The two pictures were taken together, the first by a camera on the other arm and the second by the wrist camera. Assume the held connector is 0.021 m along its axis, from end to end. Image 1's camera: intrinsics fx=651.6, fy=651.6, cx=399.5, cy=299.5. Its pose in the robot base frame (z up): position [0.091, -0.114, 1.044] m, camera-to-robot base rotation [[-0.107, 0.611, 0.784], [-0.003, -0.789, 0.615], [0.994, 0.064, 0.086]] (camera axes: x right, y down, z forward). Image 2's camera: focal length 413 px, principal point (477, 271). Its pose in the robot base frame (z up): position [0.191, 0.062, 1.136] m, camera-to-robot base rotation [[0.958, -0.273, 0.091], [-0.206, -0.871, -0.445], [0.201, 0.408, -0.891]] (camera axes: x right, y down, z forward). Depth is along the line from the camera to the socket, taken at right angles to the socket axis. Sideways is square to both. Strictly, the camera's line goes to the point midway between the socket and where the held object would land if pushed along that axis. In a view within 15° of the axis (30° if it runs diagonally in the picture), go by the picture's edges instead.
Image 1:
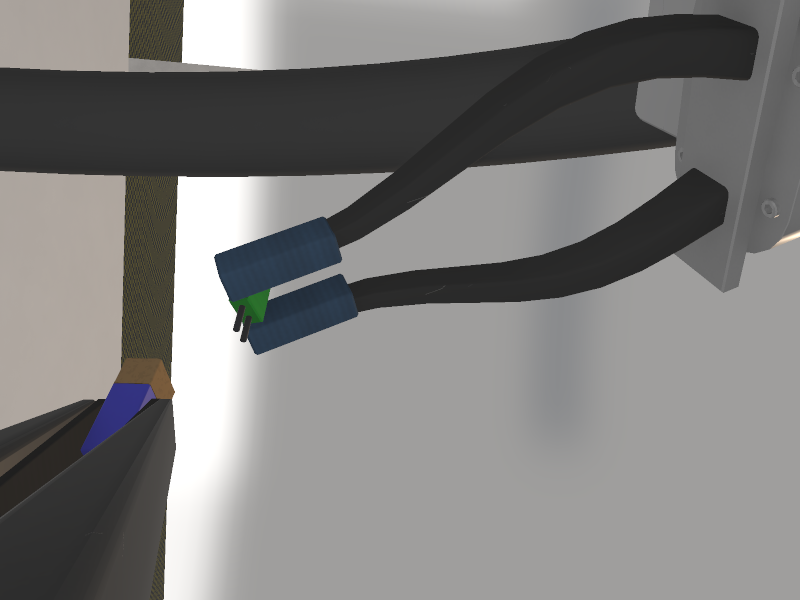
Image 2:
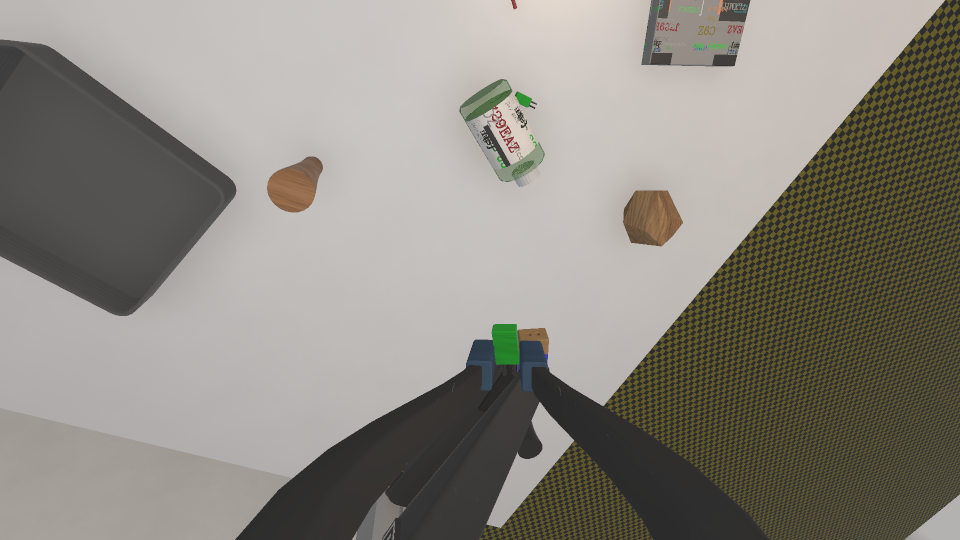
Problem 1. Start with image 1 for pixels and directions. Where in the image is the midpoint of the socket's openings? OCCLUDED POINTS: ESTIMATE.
(151, 374)
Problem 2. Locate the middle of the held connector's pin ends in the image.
(239, 335)
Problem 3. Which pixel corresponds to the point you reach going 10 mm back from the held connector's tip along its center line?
(248, 299)
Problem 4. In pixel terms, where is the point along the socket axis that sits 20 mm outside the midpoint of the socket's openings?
(179, 312)
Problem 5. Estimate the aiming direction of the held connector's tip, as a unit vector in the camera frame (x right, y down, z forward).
[-0.04, 0.74, -0.67]
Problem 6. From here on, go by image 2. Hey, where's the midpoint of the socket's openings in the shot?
(533, 334)
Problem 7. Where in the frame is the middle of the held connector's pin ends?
(509, 374)
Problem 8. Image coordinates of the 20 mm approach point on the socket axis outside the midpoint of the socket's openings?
(534, 292)
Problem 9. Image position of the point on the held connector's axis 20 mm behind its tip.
(504, 329)
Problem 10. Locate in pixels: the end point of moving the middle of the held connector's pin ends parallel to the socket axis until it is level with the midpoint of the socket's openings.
(509, 375)
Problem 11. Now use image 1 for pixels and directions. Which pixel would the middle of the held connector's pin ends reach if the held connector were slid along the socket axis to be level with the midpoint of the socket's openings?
(239, 337)
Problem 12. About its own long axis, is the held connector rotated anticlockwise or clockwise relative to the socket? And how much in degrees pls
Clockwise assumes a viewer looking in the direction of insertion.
clockwise, 11.2 deg
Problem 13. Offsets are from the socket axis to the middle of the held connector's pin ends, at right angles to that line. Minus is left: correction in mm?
-14 mm
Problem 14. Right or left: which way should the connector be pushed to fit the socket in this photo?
It should be pushed to the left.
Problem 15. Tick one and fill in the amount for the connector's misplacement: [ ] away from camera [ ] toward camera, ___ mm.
Toward camera, 21 mm
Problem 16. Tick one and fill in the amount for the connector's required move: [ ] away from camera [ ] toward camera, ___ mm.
Away from camera, 21 mm
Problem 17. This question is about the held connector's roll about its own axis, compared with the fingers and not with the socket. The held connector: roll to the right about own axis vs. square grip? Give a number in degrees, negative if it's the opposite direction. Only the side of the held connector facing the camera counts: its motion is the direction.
-3.8
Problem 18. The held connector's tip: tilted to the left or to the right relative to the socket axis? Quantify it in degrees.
right, 3.7 deg
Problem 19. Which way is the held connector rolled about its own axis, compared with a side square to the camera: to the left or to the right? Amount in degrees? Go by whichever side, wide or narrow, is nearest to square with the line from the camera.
left, 32.9 deg
